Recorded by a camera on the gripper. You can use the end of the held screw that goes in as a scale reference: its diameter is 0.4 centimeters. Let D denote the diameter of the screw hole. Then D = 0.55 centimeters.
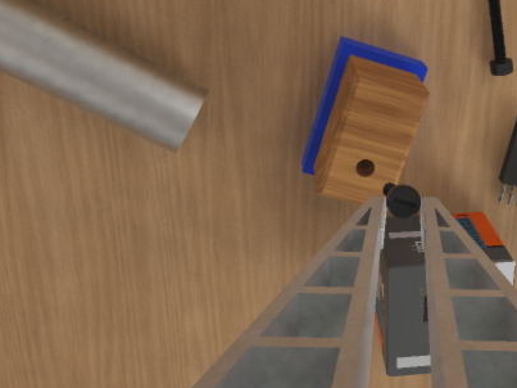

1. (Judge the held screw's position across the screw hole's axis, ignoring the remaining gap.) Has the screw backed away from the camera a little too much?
No
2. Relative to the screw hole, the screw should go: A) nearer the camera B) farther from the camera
B
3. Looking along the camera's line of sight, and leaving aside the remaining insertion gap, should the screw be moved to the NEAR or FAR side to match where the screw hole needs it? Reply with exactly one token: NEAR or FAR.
FAR
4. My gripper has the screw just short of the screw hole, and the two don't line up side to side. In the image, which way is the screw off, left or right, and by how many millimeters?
Right, 5 mm
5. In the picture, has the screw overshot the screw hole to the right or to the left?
It has overshot to the right.
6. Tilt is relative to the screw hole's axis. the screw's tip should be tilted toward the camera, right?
yes
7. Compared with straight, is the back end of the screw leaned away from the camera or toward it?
Toward the camera
